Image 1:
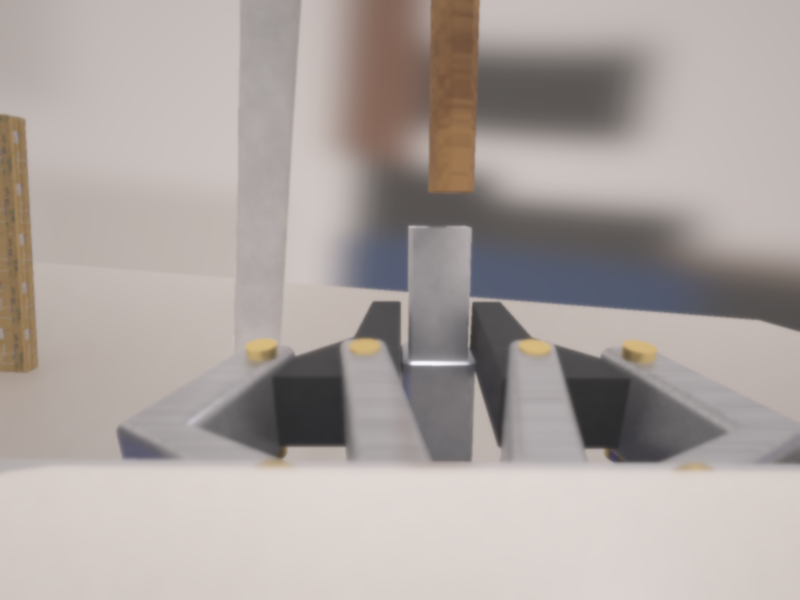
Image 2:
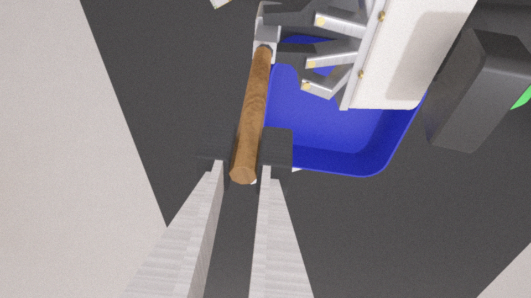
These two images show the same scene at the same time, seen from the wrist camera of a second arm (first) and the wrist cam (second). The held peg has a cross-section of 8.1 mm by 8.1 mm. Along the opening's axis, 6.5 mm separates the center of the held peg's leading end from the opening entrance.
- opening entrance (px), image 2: [264, 52]
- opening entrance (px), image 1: [438, 226]
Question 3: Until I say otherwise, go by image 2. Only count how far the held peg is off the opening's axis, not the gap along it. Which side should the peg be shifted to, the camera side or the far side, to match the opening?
The far side, 2.3 mm.
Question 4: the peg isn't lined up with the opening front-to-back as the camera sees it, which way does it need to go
back, away from the camera
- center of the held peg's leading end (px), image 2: [262, 54]
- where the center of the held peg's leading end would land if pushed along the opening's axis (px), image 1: [450, 226]
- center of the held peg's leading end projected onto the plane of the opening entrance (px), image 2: [263, 48]
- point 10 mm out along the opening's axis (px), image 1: [439, 173]
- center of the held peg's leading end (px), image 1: [451, 192]
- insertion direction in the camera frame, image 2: [0.07, -0.71, 0.70]
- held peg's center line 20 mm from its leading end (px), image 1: [453, 81]
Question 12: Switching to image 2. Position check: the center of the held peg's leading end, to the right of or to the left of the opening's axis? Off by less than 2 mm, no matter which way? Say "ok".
ok
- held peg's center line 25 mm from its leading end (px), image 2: [258, 83]
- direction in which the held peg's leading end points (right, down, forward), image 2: [0.07, -0.71, 0.70]
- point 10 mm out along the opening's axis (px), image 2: [262, 62]
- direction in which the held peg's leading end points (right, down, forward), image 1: [0.00, 0.98, 0.19]
